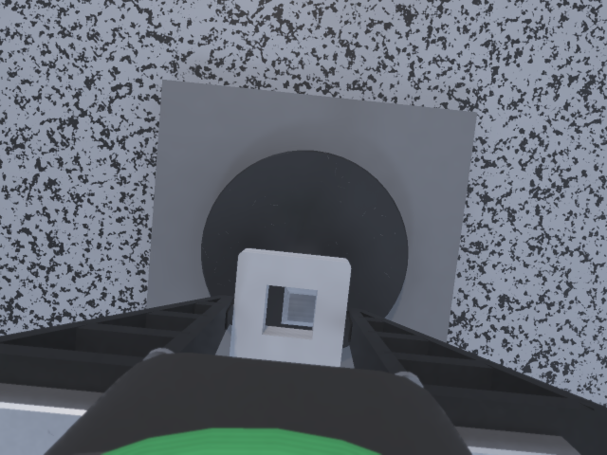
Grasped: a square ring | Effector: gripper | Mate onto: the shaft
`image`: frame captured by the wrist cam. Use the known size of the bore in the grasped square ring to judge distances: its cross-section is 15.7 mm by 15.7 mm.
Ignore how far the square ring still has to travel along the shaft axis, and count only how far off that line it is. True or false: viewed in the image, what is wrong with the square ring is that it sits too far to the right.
False
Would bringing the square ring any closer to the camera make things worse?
Yes
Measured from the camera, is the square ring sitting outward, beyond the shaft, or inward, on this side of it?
Inward
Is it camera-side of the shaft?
Yes.
